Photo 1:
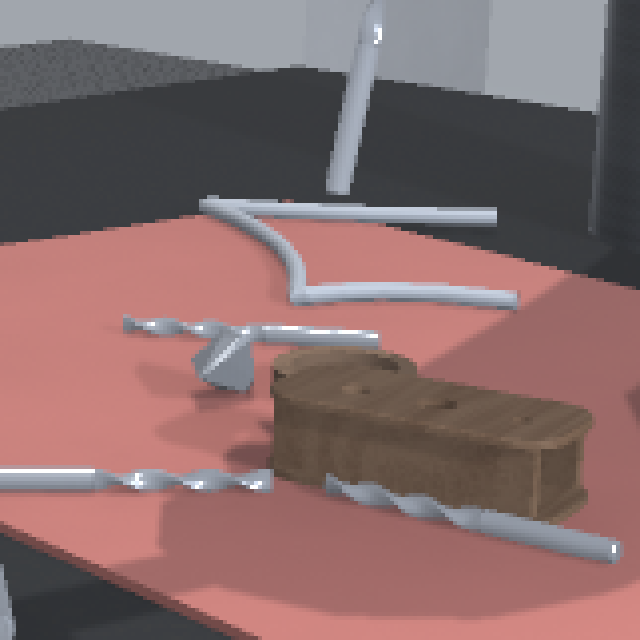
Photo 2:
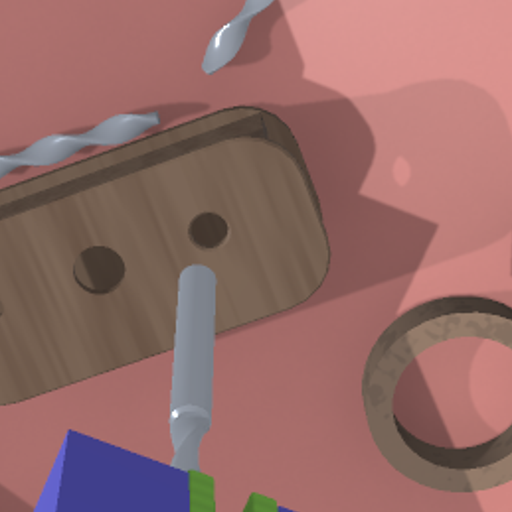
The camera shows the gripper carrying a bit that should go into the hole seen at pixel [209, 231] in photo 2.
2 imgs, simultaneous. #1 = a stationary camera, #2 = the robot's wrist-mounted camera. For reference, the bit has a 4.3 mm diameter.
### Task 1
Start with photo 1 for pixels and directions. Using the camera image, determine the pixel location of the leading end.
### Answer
(336, 192)
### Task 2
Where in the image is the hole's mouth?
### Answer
(356, 388)
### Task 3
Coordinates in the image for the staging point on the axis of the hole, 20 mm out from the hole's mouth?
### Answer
(361, 282)
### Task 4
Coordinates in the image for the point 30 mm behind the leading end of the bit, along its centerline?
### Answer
(373, 20)
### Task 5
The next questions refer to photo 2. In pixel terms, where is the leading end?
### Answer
(197, 277)
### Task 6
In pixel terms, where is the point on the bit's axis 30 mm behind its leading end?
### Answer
(189, 448)
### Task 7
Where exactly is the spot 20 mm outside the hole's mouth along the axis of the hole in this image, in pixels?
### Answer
(211, 286)
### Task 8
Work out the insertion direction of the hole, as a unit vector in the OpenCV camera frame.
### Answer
[0.01, -0.27, 0.96]
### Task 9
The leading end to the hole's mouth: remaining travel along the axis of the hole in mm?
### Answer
37.6 mm
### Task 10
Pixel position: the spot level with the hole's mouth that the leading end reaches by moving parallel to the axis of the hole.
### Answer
(197, 174)
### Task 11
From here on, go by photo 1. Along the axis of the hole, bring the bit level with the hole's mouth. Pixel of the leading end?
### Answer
(327, 398)
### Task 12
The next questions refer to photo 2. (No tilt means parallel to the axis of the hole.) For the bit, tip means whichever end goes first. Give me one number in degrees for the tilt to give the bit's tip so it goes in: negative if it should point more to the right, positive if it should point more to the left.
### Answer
+2°
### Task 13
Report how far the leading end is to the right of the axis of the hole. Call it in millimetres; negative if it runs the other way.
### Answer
-1.6
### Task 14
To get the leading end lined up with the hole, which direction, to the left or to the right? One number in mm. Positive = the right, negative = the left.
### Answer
1.6
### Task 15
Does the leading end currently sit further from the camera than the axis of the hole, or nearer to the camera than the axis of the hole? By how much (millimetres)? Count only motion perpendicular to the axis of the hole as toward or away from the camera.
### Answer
nearer, 8.5 mm
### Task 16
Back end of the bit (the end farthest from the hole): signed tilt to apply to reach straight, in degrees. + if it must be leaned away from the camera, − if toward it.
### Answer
-11°
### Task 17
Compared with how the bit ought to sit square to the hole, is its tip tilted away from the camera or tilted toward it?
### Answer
Toward it
